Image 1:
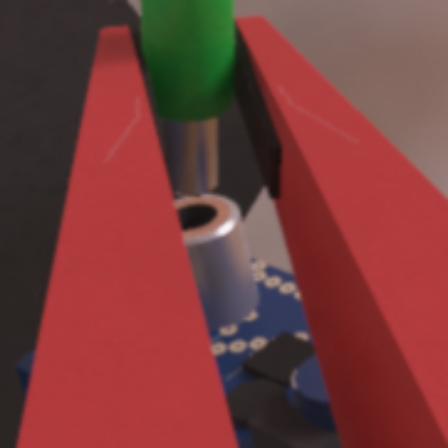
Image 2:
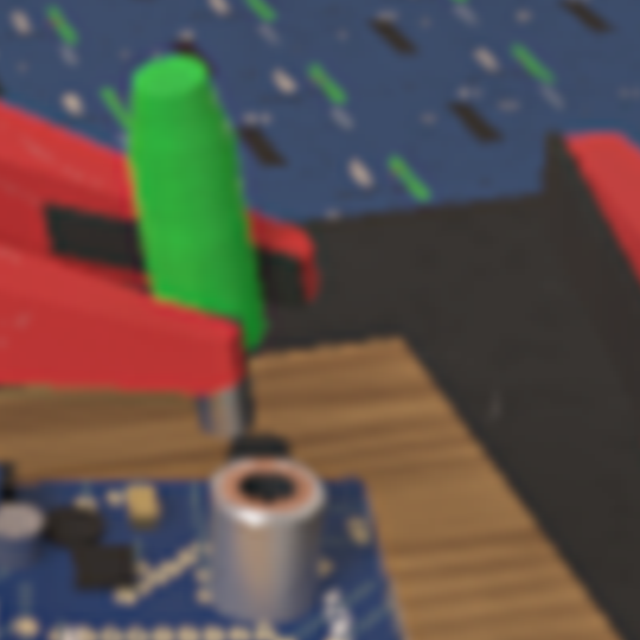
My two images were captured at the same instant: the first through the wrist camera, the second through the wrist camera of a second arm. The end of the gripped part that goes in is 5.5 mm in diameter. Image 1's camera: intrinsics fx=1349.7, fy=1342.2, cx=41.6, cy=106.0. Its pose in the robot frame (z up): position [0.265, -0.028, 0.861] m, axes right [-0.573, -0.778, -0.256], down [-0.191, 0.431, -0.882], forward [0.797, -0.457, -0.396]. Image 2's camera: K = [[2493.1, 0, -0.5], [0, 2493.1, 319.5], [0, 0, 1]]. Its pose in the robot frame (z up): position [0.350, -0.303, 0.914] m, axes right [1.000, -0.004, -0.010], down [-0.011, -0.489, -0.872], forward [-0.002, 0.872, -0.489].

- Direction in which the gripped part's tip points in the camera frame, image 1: [0.07, 0.87, 0.48]
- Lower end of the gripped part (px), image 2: (229, 425)
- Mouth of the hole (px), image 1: (192, 217)
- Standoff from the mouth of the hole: 6 mm
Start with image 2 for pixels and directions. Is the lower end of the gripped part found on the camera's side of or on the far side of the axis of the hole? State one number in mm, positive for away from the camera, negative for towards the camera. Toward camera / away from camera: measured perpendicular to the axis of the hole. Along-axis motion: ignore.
1
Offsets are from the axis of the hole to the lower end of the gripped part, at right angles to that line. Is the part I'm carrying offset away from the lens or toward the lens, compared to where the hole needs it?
It's offset away from the lens.
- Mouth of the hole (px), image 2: (267, 487)
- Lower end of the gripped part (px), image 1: (191, 187)
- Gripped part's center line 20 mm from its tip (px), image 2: (199, 250)
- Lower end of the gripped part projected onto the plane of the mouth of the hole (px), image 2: (227, 477)
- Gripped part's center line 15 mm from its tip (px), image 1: (188, 66)
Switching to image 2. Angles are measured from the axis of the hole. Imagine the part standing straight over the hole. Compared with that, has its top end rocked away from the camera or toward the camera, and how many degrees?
Toward the camera, 7 degrees.
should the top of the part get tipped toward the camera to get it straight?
no
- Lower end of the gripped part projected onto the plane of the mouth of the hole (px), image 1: (202, 232)
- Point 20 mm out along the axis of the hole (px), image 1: (152, 59)
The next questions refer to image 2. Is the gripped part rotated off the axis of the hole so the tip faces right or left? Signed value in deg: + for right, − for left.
9
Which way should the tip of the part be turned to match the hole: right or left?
Left
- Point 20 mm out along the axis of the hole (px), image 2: (276, 301)
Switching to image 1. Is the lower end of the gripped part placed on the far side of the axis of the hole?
No
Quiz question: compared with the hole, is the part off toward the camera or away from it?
Toward it
